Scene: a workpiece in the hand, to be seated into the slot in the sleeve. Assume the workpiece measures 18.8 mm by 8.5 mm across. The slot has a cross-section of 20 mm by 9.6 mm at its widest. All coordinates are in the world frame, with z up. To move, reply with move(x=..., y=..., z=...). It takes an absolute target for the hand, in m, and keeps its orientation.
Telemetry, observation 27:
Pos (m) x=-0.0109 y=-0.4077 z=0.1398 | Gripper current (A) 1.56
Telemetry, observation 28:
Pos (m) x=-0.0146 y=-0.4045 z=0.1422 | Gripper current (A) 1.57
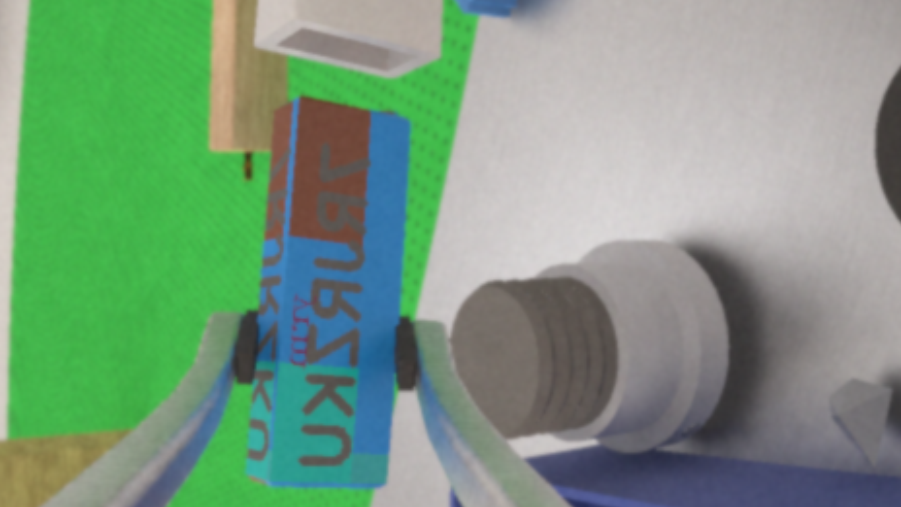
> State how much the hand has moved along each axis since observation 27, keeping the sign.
x=-0.0037 y=0.0032 z=0.0024

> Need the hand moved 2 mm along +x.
move(x=-0.0126, y=-0.4045, z=0.1422)
